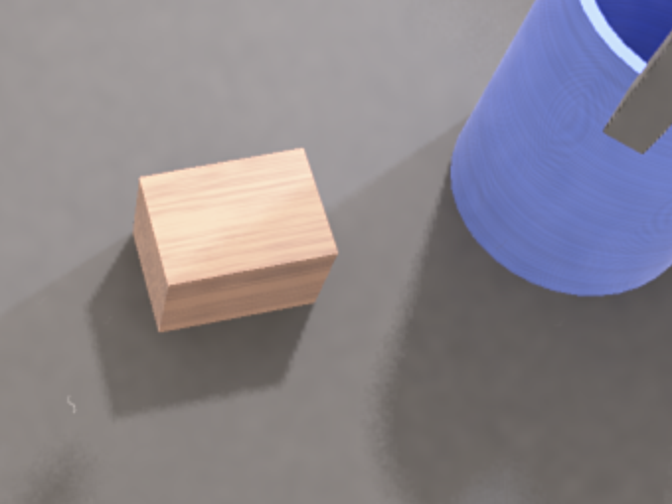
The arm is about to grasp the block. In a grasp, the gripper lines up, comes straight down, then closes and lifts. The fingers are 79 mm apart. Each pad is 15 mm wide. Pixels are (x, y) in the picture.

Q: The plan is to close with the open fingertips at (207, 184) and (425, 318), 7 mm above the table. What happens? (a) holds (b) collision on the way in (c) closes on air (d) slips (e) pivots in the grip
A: d
